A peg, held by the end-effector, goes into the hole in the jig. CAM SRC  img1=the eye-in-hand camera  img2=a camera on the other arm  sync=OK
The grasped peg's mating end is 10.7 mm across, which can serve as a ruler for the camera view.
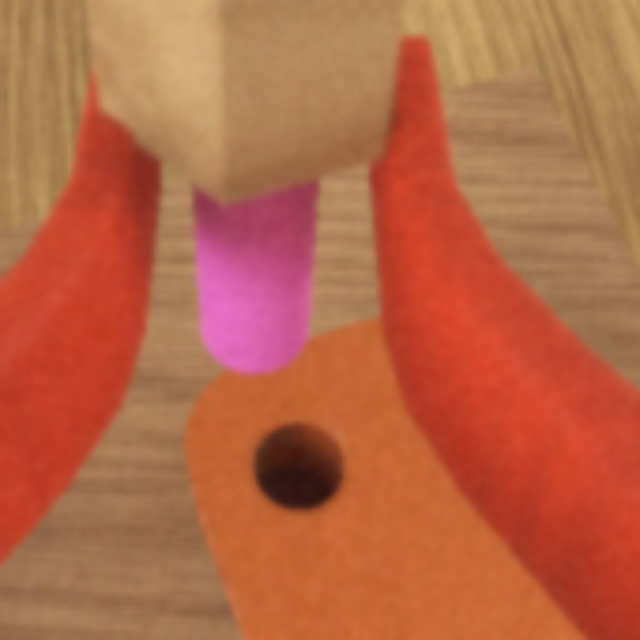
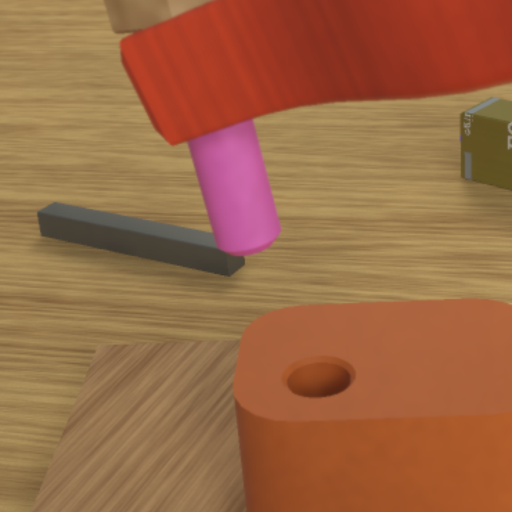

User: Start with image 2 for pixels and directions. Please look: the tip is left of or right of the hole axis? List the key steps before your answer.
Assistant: Tip at (251, 245), hole at (318, 376)
Gap along the axis ≈ 27.0 mm
Pushed straight in, it lands at (264, 386)
Its miss has a component of 54.9 px left
Scale that way ≈ 5.83 px/mm
Offset = 54.9 / 5.83 = 9.4 mm
So: Left

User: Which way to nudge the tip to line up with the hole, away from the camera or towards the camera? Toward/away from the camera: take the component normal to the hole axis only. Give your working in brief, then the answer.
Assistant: Image 2: tip at (251, 245), hole at (318, 376)
Image 1: tip at (255, 332), hole at (299, 464)
Let g be the gap along the axis, d the offset away from image 2's camera, and s the offset to the right in image 2
s ≈ -9.4 mm
In image 2 it looks 21.4 mm out along the axis: 0.83 g + 0.55 d + 0.02 s = 21.4
In image 1 it looks -7.1 mm across the axis (right is positive): 0.79 d + 0.61 s = -7.1
Solving: g = 27.2 mm, d = -1.7 mm
So: Away

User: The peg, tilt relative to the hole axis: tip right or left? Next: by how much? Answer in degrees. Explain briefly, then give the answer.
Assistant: Tip at (251, 245)
10 mm back along its center line: (235, 188)
If it were straight, that would be at (245, 188)
The difference has a component of 10.2 px left
At about 6.37 px/mm, that's 10.2 / 6.37 = 1.6 mm
Its top leans asin(1.6 / 10) = 9° that way, so its tip points right
So: 9° right
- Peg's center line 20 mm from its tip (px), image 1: (255, 222)
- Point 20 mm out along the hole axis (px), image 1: (308, 424)
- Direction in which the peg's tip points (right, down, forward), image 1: [-0.02, 0.65, 0.76]
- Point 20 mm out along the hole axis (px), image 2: (311, 273)
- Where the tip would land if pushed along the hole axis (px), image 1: (252, 403)
